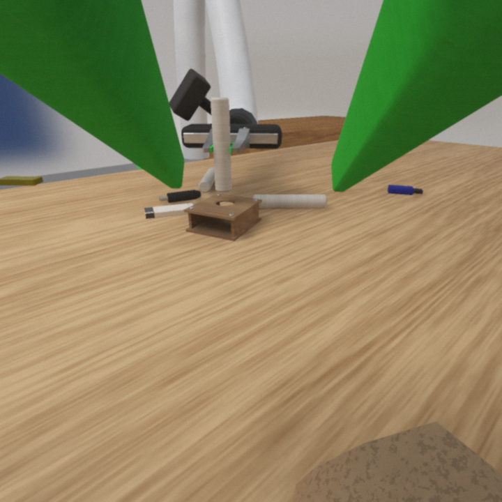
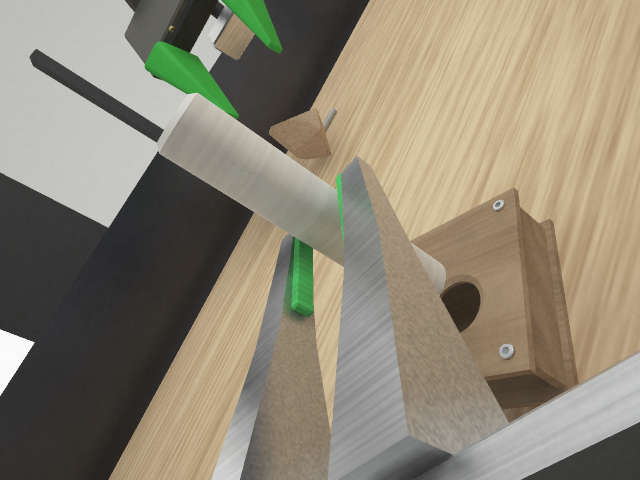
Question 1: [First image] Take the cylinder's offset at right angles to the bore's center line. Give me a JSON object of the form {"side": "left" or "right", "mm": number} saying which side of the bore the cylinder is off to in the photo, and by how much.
{"side": "left", "mm": 1}
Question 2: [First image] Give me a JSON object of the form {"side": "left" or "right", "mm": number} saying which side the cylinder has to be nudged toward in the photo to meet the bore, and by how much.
{"side": "right", "mm": 1}
